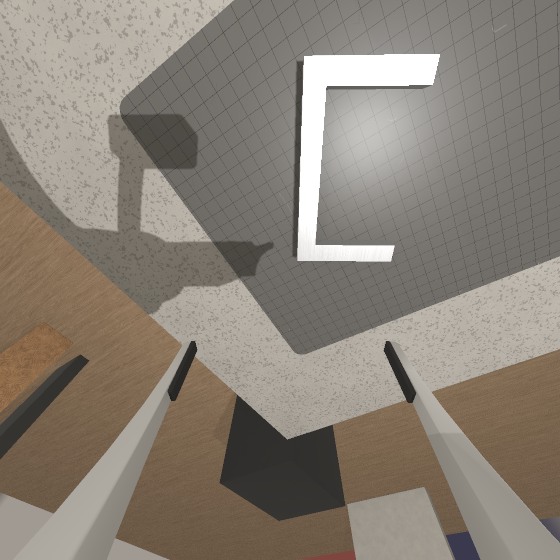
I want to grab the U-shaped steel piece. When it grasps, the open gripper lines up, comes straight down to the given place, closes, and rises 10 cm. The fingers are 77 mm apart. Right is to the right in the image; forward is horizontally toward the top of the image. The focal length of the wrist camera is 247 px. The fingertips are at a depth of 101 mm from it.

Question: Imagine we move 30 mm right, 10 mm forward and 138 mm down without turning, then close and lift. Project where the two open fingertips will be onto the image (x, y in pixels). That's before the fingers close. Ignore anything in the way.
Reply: (278, 224) and (367, 222)

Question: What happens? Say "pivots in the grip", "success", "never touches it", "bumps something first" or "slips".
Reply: never touches it
